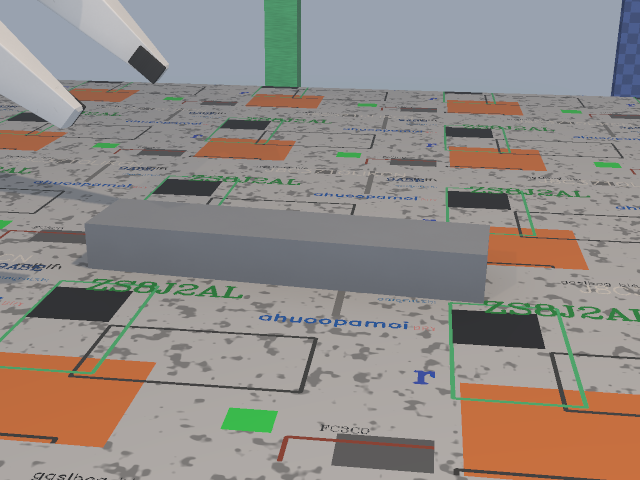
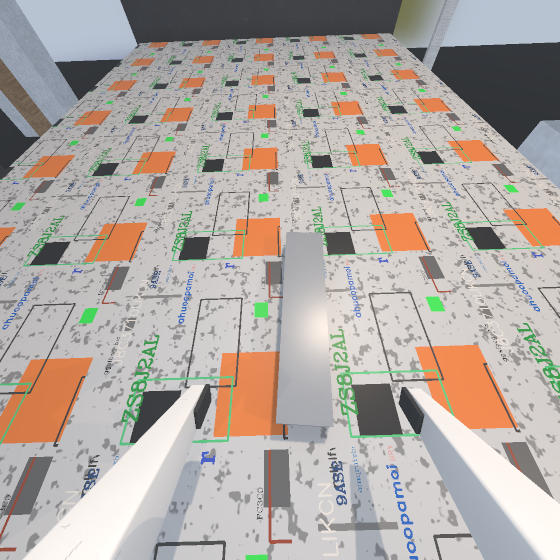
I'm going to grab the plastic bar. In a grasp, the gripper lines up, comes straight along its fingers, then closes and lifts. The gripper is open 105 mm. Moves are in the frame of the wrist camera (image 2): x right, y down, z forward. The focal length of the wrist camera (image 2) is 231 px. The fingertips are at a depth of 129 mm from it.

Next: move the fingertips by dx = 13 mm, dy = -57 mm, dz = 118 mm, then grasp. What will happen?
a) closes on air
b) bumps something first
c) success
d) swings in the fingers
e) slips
c
